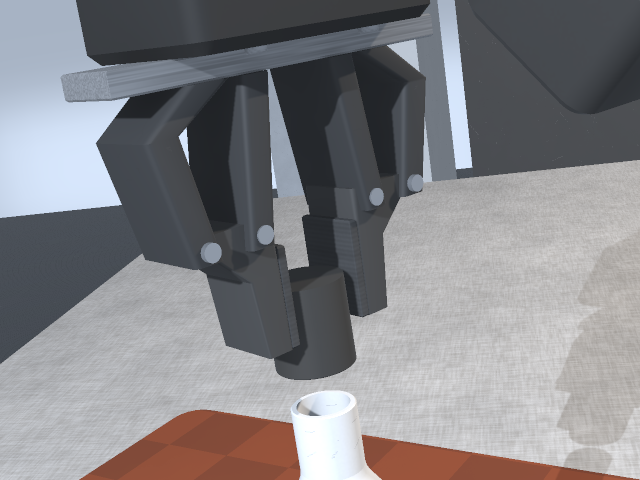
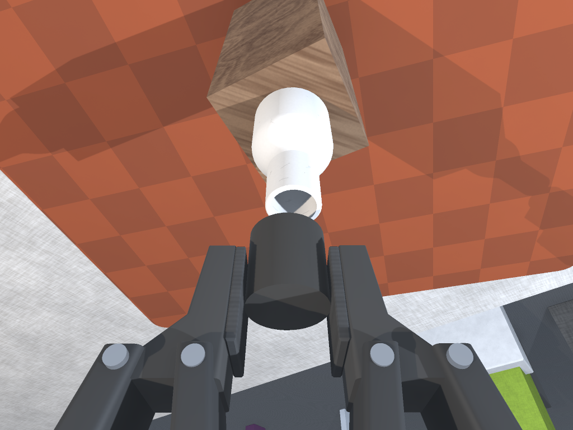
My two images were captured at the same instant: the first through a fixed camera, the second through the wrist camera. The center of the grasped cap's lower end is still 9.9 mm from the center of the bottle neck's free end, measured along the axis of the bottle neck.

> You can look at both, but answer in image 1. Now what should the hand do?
Shift the grasped cap 4 mm nearer to the camera. Then guide it straight on.
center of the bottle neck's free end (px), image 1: (323, 403)
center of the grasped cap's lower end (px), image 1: (316, 363)
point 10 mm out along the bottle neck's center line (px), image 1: (317, 368)
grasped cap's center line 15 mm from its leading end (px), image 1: (307, 309)
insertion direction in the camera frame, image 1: [0.14, 0.96, 0.25]
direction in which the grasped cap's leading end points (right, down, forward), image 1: [0.15, 0.96, 0.24]
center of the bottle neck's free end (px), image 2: (293, 207)
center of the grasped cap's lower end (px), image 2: (286, 237)
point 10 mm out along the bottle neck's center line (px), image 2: (294, 231)
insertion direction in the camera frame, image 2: [0.00, -0.70, 0.72]
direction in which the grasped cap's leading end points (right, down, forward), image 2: [-0.01, -0.70, 0.71]
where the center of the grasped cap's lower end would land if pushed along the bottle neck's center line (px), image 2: (286, 214)
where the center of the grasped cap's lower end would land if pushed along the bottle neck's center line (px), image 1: (321, 398)

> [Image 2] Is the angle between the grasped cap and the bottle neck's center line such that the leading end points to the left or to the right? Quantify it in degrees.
0°
